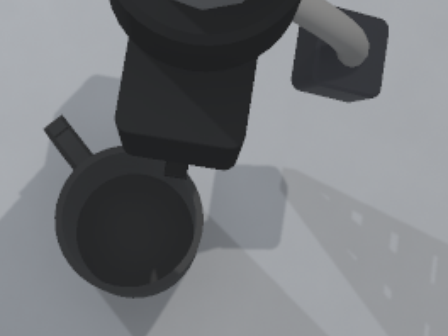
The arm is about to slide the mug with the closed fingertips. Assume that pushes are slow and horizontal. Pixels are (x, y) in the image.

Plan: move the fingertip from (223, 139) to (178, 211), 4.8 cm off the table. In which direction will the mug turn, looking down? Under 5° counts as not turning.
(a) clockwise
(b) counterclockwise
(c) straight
a
